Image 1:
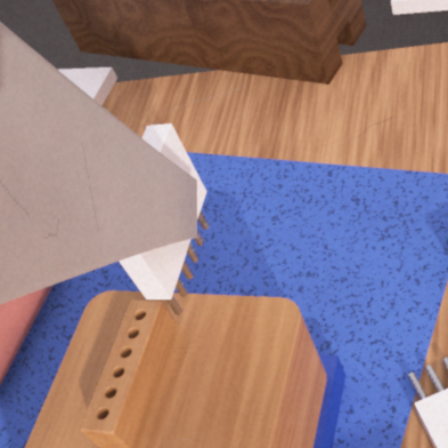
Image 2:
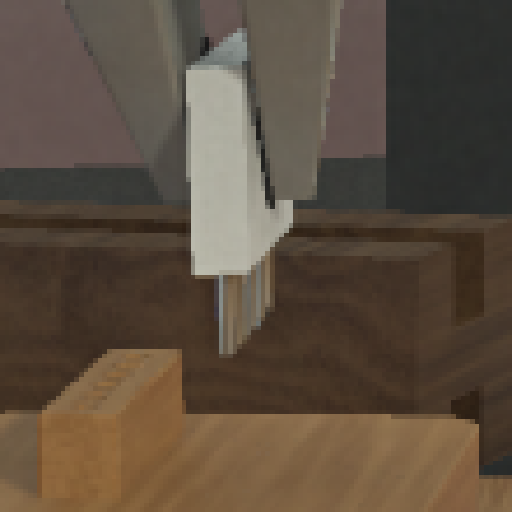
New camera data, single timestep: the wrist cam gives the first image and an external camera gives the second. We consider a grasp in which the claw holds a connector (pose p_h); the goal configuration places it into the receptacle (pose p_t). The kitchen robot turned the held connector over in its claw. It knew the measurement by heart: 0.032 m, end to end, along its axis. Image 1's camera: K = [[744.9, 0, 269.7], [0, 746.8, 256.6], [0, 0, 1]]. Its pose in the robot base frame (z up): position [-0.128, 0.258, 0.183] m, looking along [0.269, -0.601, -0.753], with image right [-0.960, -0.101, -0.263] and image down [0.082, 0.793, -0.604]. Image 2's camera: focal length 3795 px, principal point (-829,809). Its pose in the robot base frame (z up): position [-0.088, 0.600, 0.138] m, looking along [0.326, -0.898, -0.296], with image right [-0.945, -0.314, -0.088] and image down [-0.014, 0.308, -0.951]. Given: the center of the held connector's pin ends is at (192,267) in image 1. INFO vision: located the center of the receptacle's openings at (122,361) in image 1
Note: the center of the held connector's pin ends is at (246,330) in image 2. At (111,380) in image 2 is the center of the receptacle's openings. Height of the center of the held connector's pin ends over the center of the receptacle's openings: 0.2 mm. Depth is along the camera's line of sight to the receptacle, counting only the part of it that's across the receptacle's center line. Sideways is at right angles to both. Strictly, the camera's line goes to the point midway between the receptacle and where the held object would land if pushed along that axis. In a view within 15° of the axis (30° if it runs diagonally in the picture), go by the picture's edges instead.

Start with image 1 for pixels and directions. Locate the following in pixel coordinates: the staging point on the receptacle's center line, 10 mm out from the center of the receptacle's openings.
(103,338)
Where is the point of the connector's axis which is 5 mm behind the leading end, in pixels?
(185,254)
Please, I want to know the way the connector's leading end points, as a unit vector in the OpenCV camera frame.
[0.28, 0.60, 0.75]
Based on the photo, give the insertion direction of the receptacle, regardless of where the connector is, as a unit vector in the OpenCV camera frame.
[0.26, 0.60, 0.75]
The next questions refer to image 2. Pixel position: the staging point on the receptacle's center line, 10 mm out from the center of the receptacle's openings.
(110,290)
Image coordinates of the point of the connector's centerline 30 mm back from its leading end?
(239,67)
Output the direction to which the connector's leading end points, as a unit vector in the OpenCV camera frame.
[0.11, 0.95, 0.29]
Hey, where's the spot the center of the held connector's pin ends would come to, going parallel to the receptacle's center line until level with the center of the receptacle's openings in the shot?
(246,332)
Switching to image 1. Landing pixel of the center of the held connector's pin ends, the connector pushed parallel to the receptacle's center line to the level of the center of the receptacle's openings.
(193,267)
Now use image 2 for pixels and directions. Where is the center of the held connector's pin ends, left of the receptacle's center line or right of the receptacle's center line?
Right
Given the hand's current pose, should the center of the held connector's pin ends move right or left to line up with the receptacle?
Left
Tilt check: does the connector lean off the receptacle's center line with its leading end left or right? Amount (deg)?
Right, 1 degree
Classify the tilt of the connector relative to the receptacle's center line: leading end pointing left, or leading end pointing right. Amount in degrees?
Right, 1 degree
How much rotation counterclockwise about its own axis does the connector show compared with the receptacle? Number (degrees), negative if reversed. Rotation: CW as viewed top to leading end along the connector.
1
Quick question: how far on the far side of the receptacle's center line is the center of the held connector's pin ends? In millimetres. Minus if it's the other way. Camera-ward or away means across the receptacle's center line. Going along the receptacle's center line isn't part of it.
24.2
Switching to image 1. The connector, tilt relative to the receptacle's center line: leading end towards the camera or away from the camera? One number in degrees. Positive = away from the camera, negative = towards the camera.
-1
